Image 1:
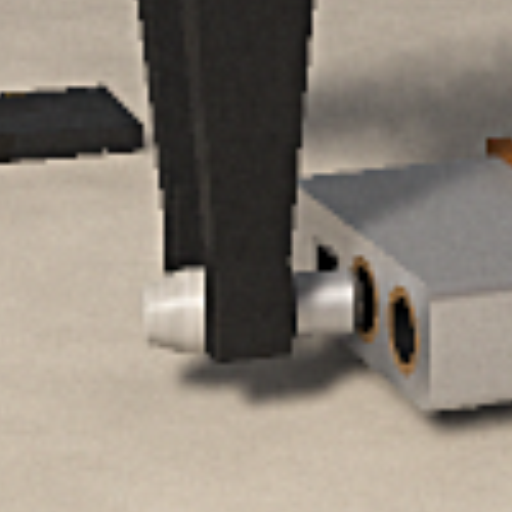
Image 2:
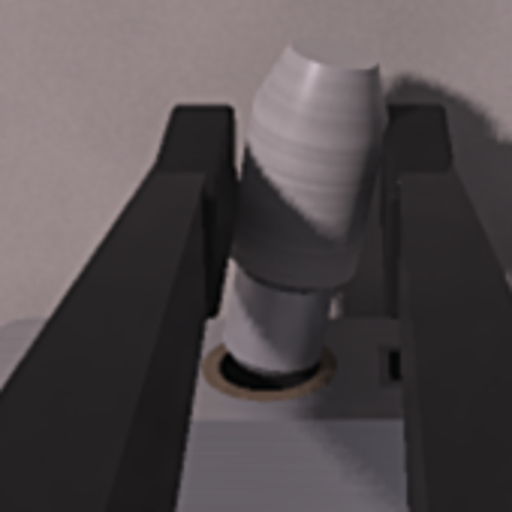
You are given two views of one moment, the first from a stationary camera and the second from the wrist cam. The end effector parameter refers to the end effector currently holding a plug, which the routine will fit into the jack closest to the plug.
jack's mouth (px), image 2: [269, 365]
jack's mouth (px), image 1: [364, 299]
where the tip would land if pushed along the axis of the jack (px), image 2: [269, 364]

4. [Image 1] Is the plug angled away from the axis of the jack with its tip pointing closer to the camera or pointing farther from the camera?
closer

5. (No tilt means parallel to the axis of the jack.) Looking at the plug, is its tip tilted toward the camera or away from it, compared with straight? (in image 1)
toward
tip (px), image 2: [269, 357]
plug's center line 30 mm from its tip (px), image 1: [197, 311]
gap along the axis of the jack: 1.0 mm
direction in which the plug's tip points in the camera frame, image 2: [-0.20, 0.91, 0.35]
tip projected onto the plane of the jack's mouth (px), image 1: [364, 300]
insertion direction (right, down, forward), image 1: [0.90, -0.08, 0.43]
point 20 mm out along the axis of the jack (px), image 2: [265, 216]
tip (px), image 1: [359, 300]
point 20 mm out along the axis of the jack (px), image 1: [261, 312]
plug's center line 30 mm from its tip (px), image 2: [317, 132]

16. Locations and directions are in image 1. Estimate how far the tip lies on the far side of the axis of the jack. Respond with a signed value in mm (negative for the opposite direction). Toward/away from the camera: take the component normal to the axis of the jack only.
0.1
